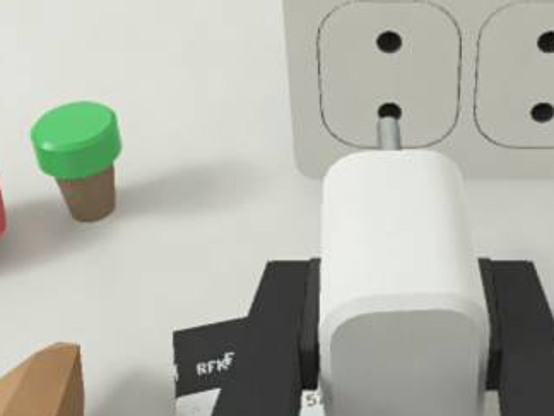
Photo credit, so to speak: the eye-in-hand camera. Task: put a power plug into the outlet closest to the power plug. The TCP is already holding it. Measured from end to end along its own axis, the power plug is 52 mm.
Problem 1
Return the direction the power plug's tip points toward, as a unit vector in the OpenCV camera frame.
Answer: [-0.06, -0.50, 0.86]

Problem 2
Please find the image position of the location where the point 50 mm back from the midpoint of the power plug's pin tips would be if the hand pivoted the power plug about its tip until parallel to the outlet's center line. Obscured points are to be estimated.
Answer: [383, 382]

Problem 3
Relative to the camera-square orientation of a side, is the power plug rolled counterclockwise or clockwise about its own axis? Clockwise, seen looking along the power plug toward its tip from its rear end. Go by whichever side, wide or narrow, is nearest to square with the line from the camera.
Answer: clockwise

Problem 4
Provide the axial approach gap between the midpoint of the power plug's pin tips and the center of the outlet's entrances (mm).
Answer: 31 mm

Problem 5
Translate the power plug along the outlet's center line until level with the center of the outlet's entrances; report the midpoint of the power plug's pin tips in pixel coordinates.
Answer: [389, 78]

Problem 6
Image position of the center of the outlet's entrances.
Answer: [389, 78]

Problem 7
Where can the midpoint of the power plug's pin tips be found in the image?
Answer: [388, 164]

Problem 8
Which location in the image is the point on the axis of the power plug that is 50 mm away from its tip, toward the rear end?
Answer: [404, 381]

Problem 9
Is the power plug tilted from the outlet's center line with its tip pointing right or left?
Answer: left

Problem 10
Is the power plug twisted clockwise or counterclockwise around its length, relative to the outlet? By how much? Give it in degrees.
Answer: 0.0°

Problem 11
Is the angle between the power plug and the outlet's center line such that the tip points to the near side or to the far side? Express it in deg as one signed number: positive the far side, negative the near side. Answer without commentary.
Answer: 0.2
